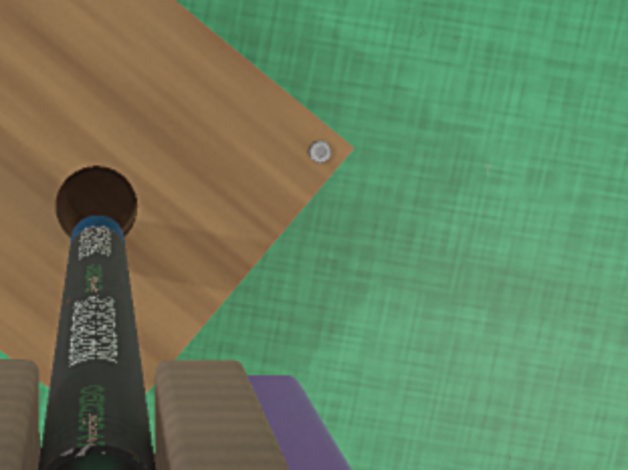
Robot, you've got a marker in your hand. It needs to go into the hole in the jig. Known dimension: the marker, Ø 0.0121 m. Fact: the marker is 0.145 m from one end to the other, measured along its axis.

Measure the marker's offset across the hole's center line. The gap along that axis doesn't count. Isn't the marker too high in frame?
No

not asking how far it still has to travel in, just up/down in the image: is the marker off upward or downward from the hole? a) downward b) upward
a

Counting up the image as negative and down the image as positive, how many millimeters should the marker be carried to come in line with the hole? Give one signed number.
-7.6 mm

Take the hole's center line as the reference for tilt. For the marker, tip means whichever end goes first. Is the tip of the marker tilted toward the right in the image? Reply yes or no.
no

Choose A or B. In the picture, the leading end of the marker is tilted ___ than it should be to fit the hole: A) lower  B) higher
B

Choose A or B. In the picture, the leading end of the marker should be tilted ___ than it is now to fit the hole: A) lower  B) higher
A
